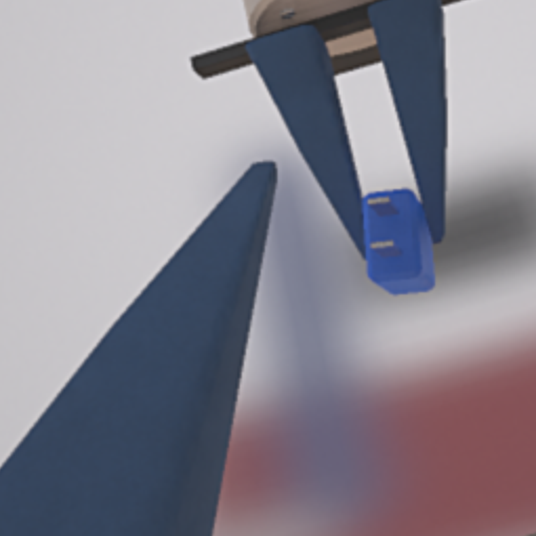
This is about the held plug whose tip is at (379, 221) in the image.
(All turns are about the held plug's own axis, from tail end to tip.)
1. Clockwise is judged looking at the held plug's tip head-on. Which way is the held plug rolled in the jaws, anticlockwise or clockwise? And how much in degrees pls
9.9 deg clockwise
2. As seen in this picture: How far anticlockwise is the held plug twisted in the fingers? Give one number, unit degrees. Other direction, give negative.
-9.9
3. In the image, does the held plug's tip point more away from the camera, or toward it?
toward
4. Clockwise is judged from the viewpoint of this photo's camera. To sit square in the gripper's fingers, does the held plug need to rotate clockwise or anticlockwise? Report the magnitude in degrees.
9.9 deg anticlockwise
